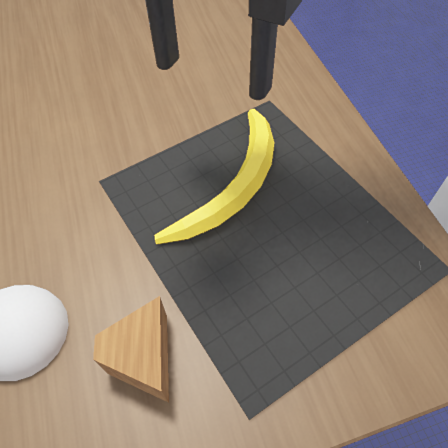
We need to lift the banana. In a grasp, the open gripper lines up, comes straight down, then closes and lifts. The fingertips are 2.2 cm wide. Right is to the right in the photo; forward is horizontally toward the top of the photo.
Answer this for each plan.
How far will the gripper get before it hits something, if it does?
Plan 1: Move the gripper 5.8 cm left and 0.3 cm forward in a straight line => All the way
